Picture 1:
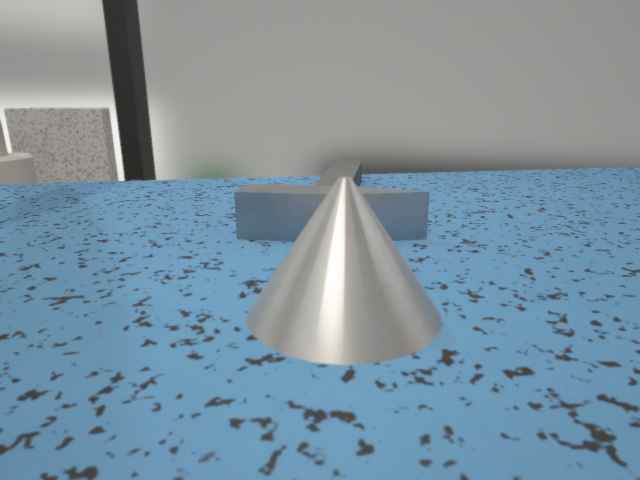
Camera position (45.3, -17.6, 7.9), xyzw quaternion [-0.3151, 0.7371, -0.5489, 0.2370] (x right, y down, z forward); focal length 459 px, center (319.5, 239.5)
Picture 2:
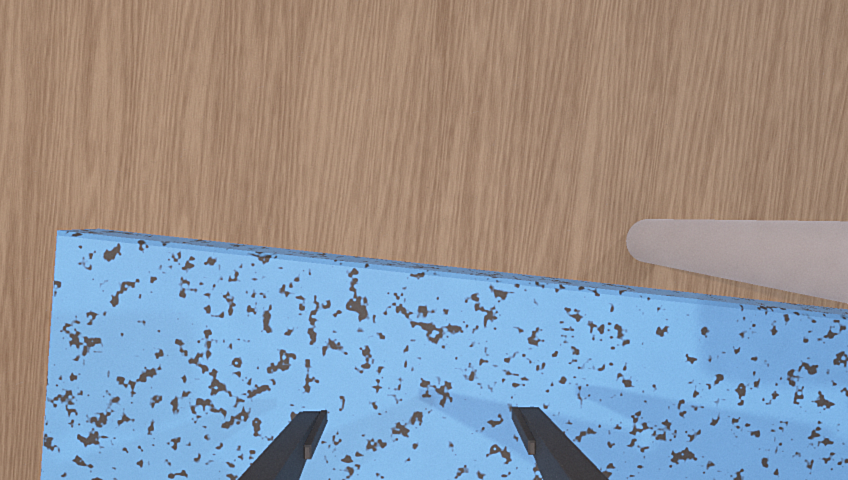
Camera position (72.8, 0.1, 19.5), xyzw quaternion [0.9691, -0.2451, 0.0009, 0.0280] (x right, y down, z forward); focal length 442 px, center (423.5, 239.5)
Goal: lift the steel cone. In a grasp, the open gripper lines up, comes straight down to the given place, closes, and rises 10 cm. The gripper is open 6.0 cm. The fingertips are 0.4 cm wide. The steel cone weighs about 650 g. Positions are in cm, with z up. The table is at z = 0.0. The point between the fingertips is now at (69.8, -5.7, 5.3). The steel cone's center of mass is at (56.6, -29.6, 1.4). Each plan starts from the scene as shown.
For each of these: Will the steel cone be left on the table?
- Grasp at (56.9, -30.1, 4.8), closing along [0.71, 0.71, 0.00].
Yes
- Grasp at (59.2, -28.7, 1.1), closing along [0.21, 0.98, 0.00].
Yes
